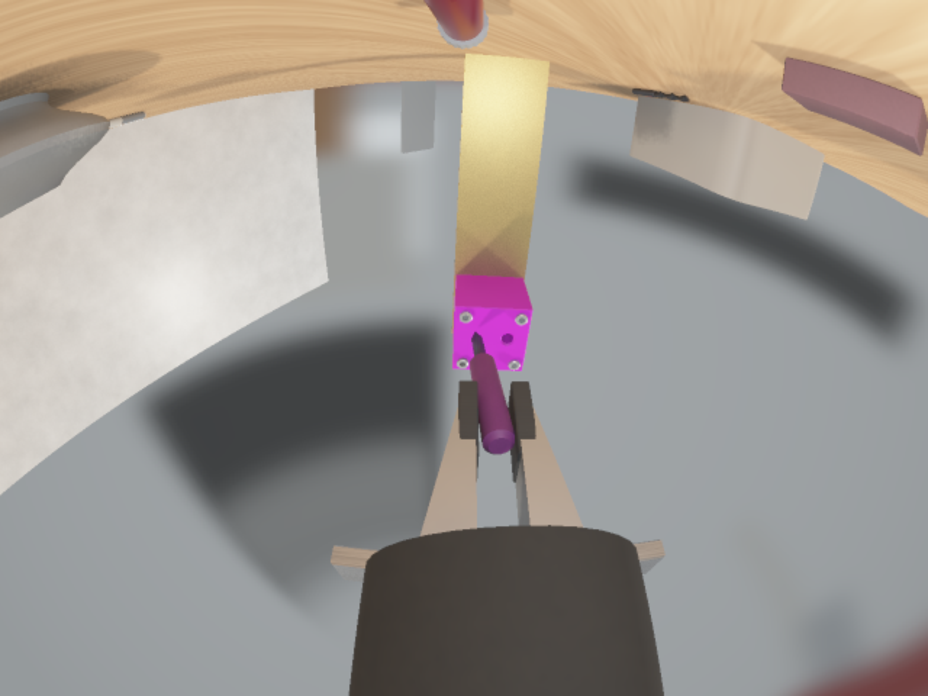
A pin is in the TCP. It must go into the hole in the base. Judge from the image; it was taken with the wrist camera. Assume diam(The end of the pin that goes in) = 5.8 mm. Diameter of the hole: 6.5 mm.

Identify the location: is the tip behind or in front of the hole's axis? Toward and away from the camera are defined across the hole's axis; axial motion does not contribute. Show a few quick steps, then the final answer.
Tip at (475, 331), hole at (507, 339)
Gap along the axis ≈ 1.9 mm
Pushed straight in, it lands at (475, 329)
Its miss has a component of 13.3 px toward the viewer
Scale that way ≈ 1.55 px/mm
Offset = 13.3 / 1.55 = 8.6 mm
Final answer: In front

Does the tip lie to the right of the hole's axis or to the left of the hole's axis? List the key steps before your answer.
Tip at (475, 331), hole at (507, 339)
Gap along the axis ≈ 1.9 mm
Pushed straight in, it lands at (475, 329)
Its miss has a component of 31.2 px to the left
Scale that way ≈ 1.89 px/mm
Offset = 31.2 / 1.89 = 16.5 mm
Final answer: Left

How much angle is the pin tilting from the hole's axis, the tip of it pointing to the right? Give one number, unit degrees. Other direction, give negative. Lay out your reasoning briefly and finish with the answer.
Tip at (475, 331)
50 mm back along its center line: (487, 386)
If it were straight, that would be at (478, 399)
The difference has a component of 9.9 px to the right
At about 2.4 px/mm, that's 9.9 / 2.4 = 4.1 mm
Its rear end leans asin(4.1 / 50) = 5° that way, so its tip points to the left
Final answer: -5

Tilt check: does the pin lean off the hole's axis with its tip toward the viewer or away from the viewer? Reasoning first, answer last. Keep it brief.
If it were straight, the pin would be seen about 34° from end-on
It's seen about 27° from end-on
Its rear end leans 34 - 27 = 7° toward the viewer, so its tip points away from the viewer
Final answer: Away
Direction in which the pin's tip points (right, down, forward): [-0.07, -0.47, 0.88]
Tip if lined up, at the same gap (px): (507, 341)
